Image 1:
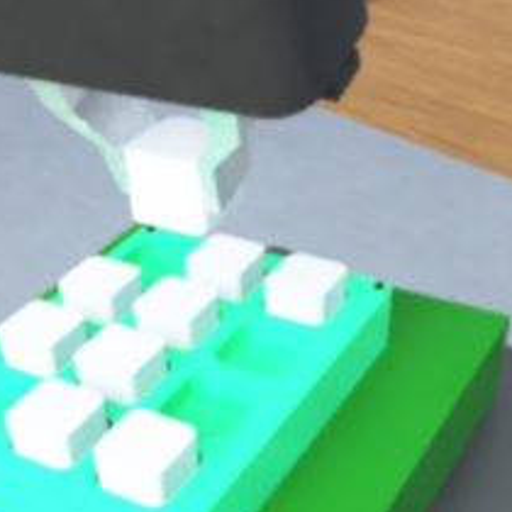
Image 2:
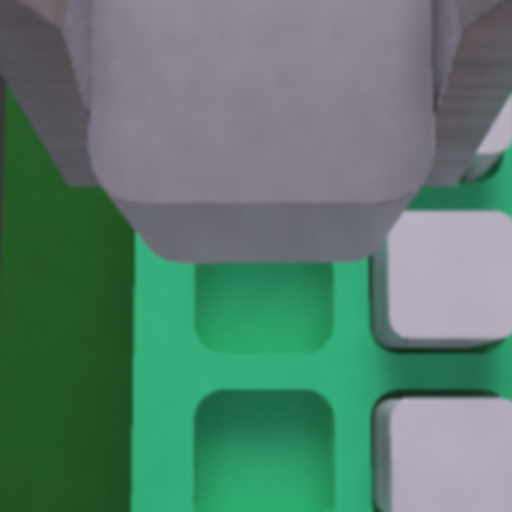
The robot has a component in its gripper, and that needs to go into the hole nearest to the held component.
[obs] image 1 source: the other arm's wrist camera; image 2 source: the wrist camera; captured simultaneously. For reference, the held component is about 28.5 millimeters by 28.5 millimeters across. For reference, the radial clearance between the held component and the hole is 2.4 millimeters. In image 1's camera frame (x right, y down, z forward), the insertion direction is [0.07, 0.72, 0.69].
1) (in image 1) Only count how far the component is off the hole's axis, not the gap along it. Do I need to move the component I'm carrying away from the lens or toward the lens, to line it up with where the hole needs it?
I need to move it away from the lens.
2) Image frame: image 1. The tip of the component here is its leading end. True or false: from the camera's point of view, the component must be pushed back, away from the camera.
True
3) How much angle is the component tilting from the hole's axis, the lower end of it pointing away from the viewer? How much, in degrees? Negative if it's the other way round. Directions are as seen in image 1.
0.3
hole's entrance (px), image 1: [208, 403]
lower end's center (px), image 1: [188, 207]
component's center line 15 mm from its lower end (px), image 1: [185, 163]
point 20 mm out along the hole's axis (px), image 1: [205, 362]
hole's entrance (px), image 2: [264, 284]
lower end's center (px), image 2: [263, 142]
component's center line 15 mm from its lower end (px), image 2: [262, 81]
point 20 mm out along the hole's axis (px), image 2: [264, 267]
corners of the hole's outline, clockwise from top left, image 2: [195, 216], [333, 216], [334, 353], [194, 353]
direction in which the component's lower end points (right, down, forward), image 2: [0.01, 0.08, 1.00]
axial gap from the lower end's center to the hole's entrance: 83.7 mm
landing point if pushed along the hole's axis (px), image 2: [262, 277]
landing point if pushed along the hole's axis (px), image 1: [206, 405]
